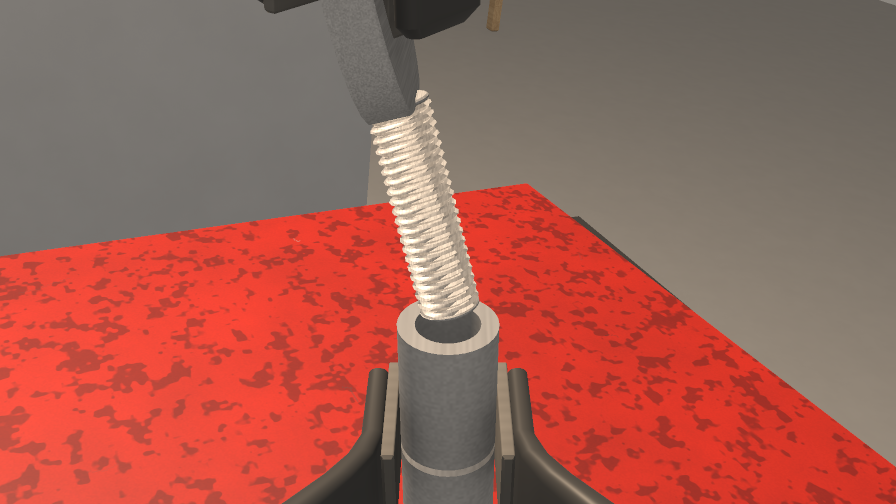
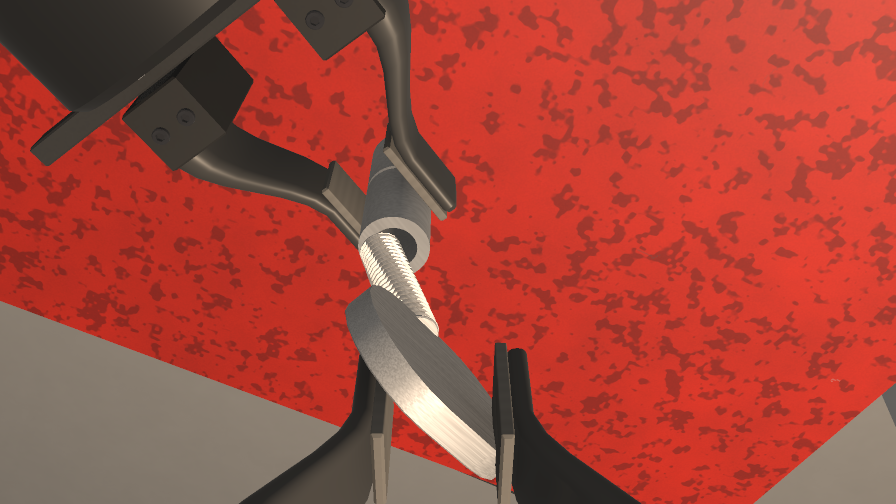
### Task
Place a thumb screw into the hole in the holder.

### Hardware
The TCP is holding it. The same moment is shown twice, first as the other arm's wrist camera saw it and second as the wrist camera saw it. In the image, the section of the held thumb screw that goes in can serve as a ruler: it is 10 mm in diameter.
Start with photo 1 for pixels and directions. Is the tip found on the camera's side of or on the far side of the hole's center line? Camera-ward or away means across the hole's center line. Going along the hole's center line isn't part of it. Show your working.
Photo 1: tip at x=450, y=307, hole at x=448, y=323
Photo 2: tip at x=380, y=250, hole at x=394, y=247
Let g be the gap along the axis, d the offset away from photo 1's camera, and s the offset to the right in photo 1
s ≈ 0.4 mm
In photo 1 it looks 2.5 mm out along the axis: 0.82 g + 0.58 d = 2.5
In photo 2 it looks -3.1 mm across the axis (right is positive): 0.67 d - 0.74 s = -3.1
Solving: g = 6.0 mm, d = -4.2 mm
So: Camera's side
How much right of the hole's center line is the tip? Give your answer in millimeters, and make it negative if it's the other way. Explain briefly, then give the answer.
Tip at x=450, y=307, hole at x=448, y=323
Gap along the axis ≈ 6.0 mm
Pushed straight in, it lands at x=450, y=338
Its miss has a component of 2.5 px right
Scale that way ≈ 6.04 px/mm
Offset = 2.5 / 6.04 = 0.4 mm
So: 0.4
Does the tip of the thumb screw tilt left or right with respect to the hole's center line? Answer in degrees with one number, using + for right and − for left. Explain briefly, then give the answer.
Tip at x=450, y=307
30 mm back along its center line: x=403, y=129
If it were straight, that would be at x=450, y=133
The difference has a component of 47.7 px left
At about 6.9 px/mm, that's 47.7 / 6.9 = 6.9 mm
Its rear end leans asin(6.9 / 30) = 13° that way, so its tip points right
So: 13
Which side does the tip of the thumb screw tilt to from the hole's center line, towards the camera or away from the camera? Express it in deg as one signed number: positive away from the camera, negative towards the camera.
-8
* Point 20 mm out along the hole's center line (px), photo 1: x=448, y=218
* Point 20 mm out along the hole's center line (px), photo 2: x=389, y=296
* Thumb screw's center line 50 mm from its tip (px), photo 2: x=435, y=385
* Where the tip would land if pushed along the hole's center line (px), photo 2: x=382, y=236
